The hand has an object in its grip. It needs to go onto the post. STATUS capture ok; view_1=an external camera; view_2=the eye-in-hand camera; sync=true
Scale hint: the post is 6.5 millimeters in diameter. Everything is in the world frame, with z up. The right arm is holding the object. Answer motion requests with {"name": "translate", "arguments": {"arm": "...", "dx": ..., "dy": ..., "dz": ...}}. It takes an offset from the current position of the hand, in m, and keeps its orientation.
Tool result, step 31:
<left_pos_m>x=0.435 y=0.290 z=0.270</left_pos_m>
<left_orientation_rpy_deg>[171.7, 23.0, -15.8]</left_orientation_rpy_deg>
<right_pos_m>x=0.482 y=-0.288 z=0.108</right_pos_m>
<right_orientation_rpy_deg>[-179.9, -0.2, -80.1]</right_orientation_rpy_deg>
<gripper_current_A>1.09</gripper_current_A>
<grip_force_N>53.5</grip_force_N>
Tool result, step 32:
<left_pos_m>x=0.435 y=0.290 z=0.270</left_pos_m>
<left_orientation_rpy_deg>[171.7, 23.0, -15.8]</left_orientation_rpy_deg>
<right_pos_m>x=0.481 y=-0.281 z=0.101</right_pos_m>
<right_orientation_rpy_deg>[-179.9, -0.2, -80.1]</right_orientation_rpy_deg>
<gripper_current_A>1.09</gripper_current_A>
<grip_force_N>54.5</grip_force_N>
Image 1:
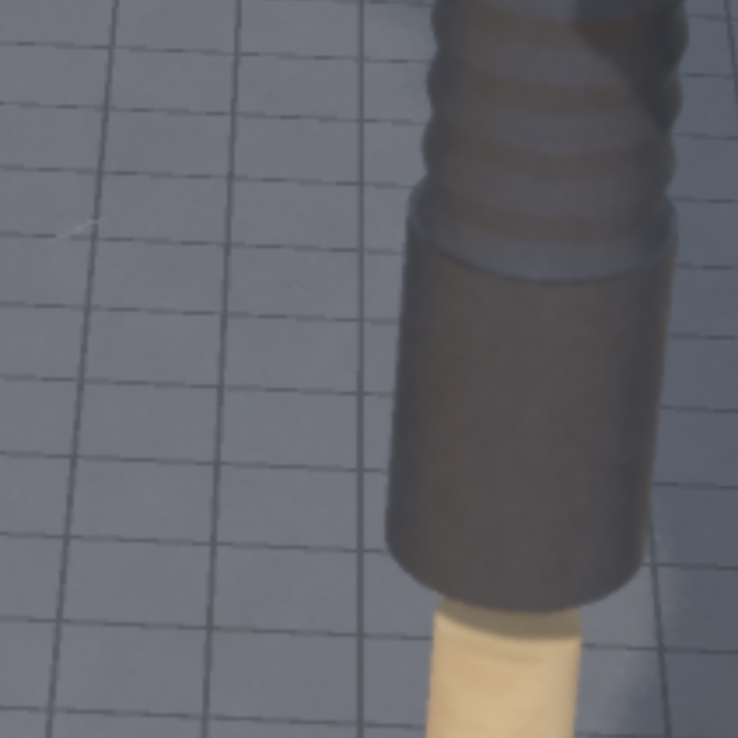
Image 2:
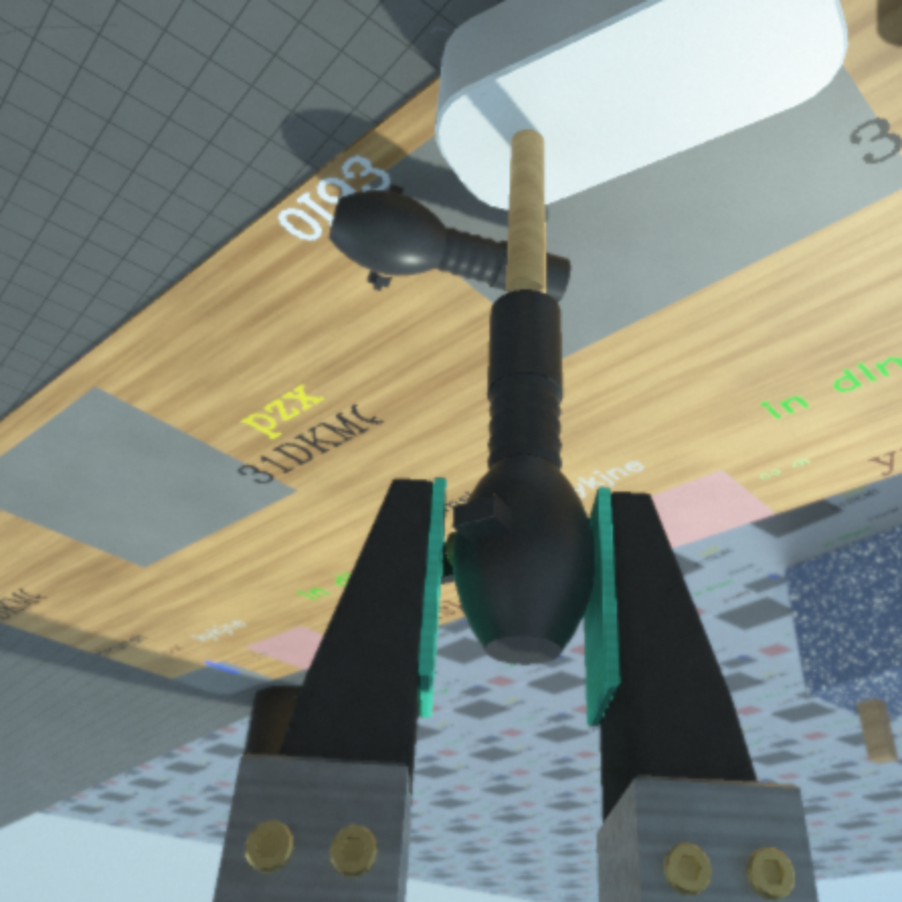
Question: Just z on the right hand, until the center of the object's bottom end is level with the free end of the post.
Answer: {"name": "translate", "arguments": {"arm": "right", "dx": 0.000, "dy": 0.000, "dz": -0.004}}
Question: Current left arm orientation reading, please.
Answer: [171.7, 23.0, -15.8]
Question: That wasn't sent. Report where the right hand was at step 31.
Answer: x=0.482 y=-0.288 z=0.108
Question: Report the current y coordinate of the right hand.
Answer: -0.281
